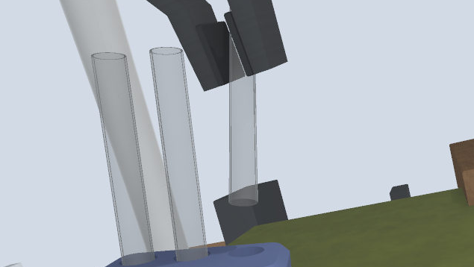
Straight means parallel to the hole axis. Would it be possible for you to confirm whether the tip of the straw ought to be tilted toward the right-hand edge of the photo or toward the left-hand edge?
It ought to be tilted toward the right-hand edge.
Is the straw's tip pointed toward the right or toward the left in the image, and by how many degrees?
Toward the left, 6°
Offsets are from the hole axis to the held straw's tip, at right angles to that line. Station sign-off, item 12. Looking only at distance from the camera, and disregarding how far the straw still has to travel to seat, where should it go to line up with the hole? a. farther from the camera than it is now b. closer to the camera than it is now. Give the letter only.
b
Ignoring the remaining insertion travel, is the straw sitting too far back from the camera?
Yes.
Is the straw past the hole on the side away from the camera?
Yes
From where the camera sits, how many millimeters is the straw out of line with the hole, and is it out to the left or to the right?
1 mm, to the right
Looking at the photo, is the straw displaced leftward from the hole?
No
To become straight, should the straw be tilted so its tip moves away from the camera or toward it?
It should be tilted so its tip moves away from the camera.
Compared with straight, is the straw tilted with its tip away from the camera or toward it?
It's tilted with its tip toward the camera.
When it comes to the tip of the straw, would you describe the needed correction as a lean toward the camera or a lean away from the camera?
Away
